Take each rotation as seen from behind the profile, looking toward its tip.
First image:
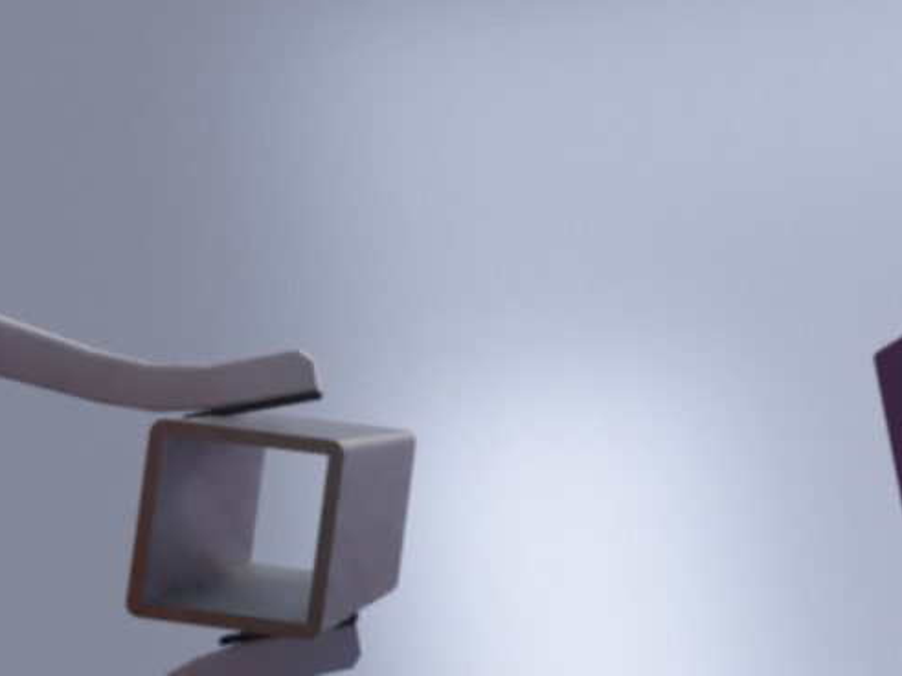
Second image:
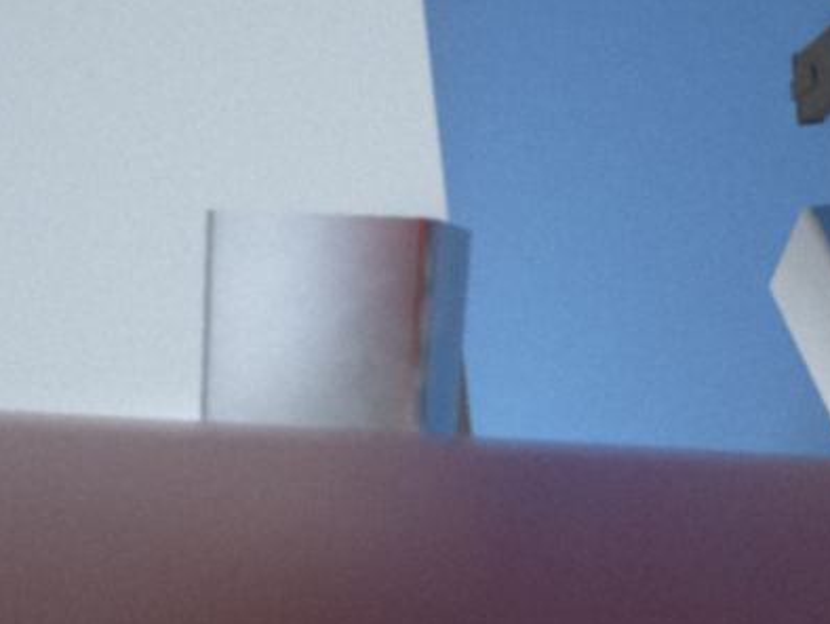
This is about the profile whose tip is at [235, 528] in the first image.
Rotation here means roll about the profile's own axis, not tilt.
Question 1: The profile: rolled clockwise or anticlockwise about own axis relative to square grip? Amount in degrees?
17° anticlockwise
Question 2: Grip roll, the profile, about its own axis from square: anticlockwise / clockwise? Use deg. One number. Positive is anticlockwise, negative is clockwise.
+17
